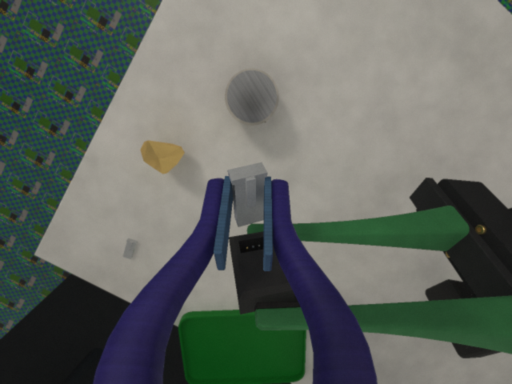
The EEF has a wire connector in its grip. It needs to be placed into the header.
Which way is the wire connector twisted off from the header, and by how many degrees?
Counterclockwise, 8°
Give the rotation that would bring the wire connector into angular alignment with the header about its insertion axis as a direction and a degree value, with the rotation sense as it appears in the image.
clockwise 8 deg
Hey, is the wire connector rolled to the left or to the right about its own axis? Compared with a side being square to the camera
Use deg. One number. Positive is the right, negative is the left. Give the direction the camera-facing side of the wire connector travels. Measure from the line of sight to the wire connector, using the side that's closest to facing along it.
16
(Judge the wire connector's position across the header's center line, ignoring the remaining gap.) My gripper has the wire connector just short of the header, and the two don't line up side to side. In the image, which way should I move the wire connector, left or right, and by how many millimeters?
Right, 1 mm
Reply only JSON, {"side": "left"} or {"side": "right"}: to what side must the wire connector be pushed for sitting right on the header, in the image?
{"side": "right"}
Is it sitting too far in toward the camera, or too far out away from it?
Too far out away from it
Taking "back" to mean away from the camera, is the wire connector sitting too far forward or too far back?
too far back
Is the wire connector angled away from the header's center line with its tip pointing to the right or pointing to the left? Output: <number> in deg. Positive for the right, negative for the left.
0
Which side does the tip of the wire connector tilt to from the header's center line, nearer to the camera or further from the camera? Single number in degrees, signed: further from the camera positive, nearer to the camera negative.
0
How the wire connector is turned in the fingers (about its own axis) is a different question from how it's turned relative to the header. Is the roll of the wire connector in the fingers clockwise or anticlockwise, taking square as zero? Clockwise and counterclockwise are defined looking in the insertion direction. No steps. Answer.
Anticlockwise
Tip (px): (249, 219)
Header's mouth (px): (253, 244)
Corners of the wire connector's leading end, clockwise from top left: (234, 218), (259, 211), (263, 220), (238, 227)
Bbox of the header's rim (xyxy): [238, 236, 268, 253]
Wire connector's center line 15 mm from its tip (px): (248, 193)
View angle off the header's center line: 32 deg
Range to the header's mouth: 11.2 cm
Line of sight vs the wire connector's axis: 38 deg
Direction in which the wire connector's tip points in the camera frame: [0.00, 0.69, 0.72]
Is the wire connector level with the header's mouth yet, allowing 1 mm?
No
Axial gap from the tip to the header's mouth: 9 mm
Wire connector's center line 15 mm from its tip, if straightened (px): (248, 193)
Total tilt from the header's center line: 0 deg
